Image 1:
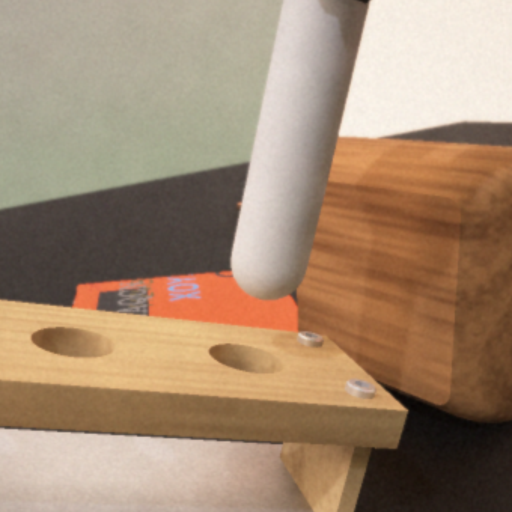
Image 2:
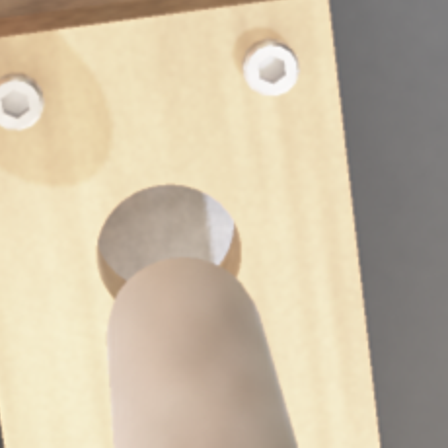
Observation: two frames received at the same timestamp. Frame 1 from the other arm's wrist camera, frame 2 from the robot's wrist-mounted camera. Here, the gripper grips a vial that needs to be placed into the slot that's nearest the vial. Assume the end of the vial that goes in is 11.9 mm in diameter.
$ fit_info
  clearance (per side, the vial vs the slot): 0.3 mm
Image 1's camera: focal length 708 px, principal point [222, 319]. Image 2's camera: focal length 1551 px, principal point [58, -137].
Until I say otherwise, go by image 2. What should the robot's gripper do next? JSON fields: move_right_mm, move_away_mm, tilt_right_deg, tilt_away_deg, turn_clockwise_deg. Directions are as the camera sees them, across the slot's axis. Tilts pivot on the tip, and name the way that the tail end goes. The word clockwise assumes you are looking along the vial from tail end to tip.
{"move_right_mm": -0.1, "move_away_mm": 0.2, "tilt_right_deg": 0, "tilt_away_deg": 0, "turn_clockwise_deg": 0}
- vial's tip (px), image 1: [261, 298]
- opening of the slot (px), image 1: [246, 358]
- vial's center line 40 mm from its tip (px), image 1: [320, 30]
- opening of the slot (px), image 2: [169, 253]
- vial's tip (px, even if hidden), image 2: [178, 303]
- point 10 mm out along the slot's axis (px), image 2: [177, 304]
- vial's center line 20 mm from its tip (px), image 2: [202, 435]
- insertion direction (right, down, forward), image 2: [0.00, -0.16, 0.99]
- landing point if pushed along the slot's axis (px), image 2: [169, 251]
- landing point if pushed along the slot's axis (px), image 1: [248, 358]
